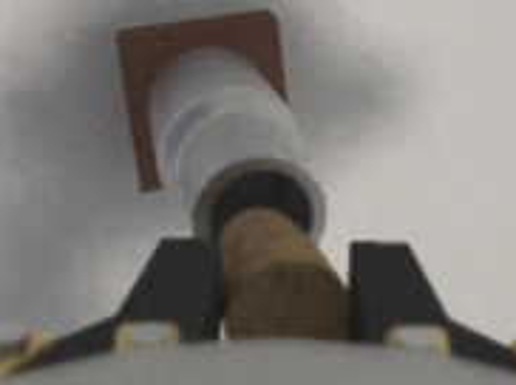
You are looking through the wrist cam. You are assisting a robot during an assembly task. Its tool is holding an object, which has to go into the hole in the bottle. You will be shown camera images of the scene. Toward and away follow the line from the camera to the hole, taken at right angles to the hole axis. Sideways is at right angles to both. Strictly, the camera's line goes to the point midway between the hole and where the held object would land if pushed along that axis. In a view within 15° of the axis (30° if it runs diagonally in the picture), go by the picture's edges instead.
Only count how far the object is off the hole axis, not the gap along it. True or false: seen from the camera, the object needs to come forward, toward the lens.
True

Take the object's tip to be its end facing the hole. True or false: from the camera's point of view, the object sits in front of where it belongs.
False

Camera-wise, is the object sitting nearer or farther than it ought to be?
farther

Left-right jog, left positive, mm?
-2.3 mm

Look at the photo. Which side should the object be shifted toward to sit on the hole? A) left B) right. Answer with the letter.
B

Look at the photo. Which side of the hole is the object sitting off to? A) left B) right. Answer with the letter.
A
